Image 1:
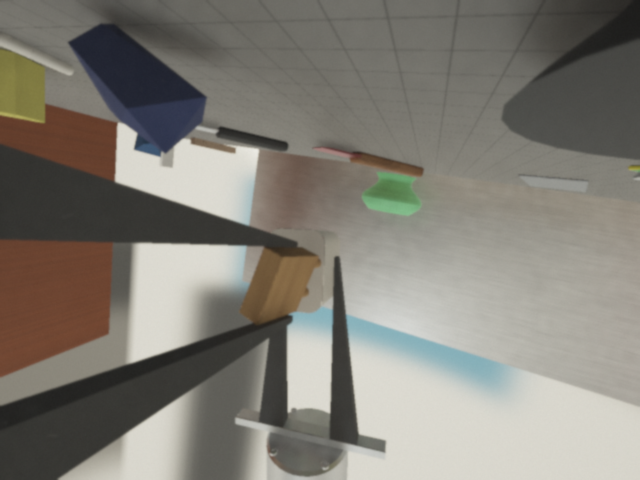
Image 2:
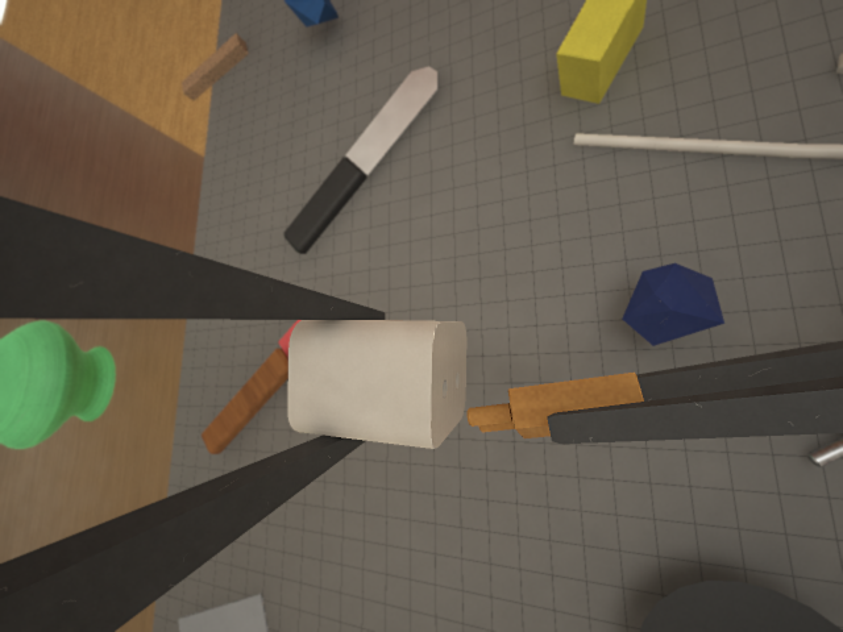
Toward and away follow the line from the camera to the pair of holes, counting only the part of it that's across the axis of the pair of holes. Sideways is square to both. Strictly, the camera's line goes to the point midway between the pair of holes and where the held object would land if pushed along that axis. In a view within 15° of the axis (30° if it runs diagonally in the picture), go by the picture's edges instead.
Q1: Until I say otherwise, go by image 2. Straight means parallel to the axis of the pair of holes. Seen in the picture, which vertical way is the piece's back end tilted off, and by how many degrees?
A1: Up, 12°

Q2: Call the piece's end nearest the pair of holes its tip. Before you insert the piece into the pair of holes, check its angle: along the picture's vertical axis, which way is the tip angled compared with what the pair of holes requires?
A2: Down

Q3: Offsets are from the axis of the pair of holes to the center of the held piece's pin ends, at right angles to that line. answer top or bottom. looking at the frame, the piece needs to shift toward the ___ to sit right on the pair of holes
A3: top

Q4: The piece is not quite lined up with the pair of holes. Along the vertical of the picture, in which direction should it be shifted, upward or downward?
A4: Upward
